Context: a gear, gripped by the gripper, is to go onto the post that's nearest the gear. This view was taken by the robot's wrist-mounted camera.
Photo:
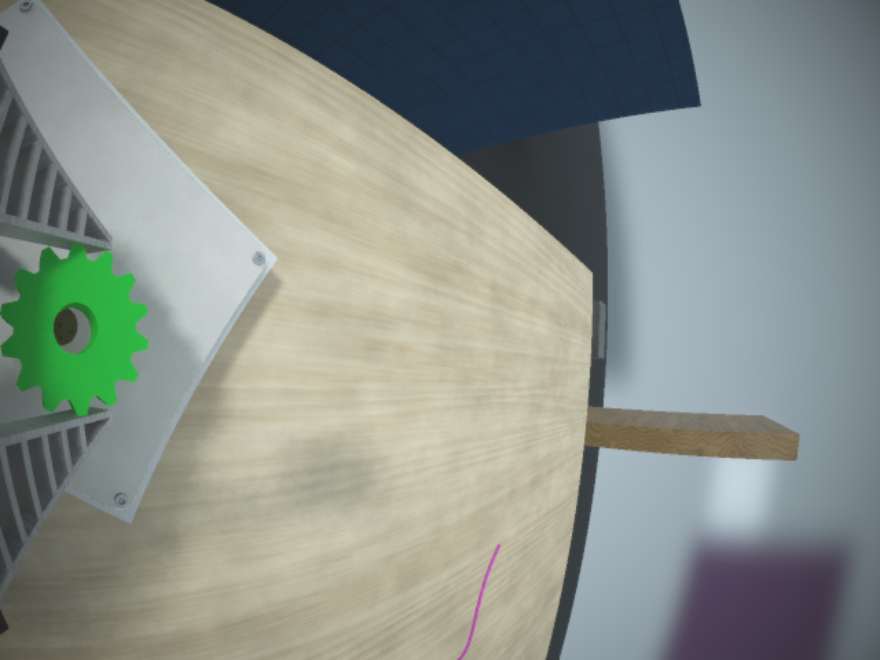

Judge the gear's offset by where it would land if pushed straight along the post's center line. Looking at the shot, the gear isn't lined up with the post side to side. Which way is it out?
Right

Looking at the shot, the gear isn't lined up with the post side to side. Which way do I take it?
Left

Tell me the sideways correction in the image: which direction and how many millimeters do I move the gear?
Left, 3.6 mm

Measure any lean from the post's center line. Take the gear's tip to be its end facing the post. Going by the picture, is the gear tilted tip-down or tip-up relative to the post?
tip-down

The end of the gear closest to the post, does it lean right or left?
It leans left.

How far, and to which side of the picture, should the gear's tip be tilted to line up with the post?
7° to the right

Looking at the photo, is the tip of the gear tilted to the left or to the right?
To the left.

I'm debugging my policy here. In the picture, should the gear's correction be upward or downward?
Upward

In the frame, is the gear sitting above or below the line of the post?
Below
